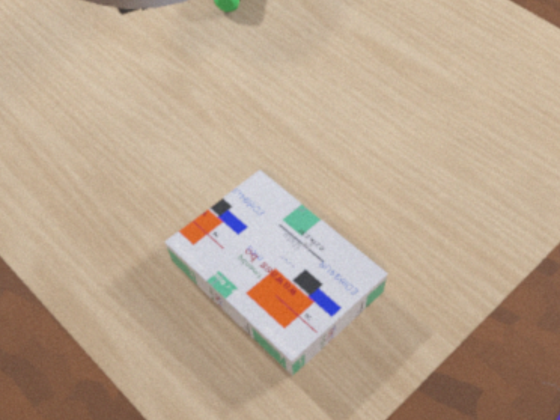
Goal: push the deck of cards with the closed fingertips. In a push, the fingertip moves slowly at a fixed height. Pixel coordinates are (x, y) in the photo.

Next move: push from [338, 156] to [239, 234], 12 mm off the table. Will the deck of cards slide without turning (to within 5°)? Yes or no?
No
